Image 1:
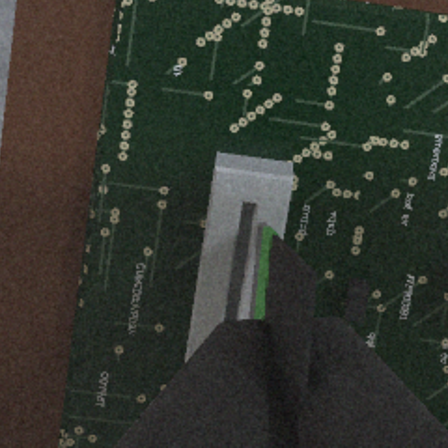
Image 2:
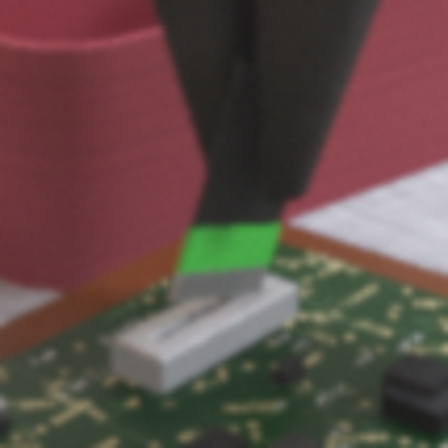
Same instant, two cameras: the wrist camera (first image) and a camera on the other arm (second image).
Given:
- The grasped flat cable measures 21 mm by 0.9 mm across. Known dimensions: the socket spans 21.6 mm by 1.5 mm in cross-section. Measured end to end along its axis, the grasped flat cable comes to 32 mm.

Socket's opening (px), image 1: [235, 291]
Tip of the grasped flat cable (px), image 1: [253, 316]
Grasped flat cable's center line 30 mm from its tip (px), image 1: [297, 397]
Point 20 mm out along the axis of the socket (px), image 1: [227, 392]
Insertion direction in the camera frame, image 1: [-0.06, -0.19, 0.98]
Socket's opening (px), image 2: [207, 310]
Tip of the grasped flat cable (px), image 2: [216, 295]
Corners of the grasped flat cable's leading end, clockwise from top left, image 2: [167, 300], [255, 289], [261, 292], [172, 302]
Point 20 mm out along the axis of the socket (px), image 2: [209, 173]
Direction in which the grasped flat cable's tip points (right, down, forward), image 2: [-0.28, 0.95, 0.15]
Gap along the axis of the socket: 3 mm
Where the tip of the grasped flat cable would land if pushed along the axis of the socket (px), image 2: [215, 318]
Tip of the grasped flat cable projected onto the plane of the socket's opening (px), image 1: [253, 302]
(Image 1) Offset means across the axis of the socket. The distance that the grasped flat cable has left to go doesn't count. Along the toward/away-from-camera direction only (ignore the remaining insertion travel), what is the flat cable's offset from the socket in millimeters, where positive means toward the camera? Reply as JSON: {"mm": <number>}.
{"mm": -1}
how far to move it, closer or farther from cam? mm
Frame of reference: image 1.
closer, 1 mm
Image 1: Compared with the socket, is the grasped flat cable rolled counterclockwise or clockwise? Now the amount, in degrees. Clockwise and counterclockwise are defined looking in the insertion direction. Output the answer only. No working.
Counterclockwise, 2 deg
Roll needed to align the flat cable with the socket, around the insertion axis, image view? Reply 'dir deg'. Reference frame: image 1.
cw 2
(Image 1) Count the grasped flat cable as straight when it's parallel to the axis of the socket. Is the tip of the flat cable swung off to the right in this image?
No.
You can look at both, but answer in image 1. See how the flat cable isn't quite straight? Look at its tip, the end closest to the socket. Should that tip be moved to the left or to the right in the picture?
Right
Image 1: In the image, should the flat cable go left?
Yes
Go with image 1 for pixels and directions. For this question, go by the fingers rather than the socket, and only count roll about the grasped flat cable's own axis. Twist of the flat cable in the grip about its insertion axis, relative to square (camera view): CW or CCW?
CW
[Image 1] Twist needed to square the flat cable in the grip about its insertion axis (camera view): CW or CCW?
CCW
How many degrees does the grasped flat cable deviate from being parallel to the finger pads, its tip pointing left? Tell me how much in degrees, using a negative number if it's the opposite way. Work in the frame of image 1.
8
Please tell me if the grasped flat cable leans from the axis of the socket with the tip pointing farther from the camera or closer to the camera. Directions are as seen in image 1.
Farther
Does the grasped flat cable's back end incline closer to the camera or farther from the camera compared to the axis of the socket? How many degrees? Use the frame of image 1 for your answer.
Closer, 17 deg
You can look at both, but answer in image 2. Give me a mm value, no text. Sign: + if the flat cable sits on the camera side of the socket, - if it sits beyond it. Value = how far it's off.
2
